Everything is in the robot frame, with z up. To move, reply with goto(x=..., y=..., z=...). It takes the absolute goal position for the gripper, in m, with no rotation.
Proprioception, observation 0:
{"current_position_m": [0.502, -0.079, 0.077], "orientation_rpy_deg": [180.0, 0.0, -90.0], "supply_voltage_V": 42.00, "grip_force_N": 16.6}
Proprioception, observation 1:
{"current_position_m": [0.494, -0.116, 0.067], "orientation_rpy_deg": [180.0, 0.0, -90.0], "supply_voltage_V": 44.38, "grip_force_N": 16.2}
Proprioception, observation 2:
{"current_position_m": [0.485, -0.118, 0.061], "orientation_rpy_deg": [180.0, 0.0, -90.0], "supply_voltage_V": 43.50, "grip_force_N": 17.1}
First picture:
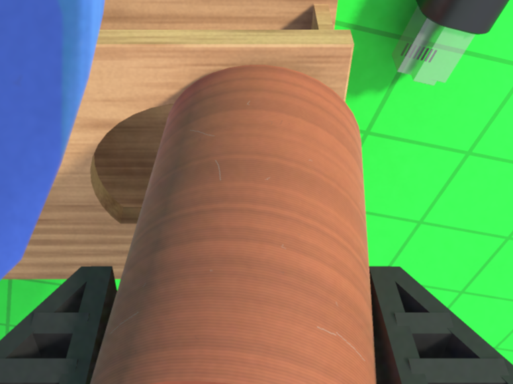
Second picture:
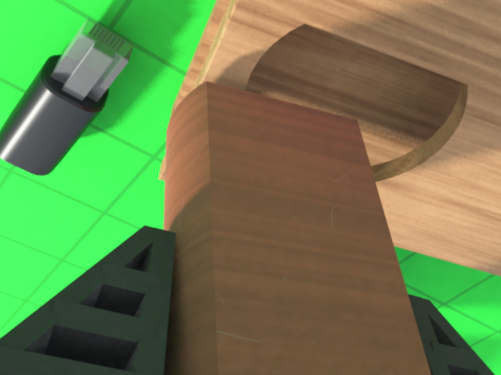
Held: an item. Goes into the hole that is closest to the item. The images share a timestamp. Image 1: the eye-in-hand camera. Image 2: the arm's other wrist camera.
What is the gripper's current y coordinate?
-0.118 m
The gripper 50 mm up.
goto(x=0.485, y=-0.118, z=0.111)
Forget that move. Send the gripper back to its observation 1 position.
goto(x=0.494, y=-0.116, z=0.067)
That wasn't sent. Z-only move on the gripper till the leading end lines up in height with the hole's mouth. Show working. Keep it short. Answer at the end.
Now at [0.485, -0.118, 0.061]
Move by [0.000, 0.000, -0.002]
x: 0.485 + 0.000 = 0.485
y: -0.118 + 0.000 = -0.118
z: 0.061 - 0.002 = 0.059
Answer: goto(x=0.485, y=-0.118, z=0.059)
